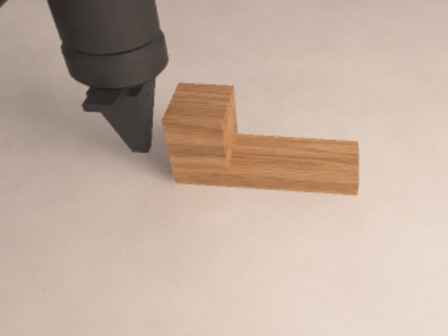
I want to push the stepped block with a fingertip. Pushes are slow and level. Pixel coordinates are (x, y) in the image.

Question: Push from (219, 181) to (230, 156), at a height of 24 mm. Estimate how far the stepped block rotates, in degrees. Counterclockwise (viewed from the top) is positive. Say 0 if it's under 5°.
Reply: 0
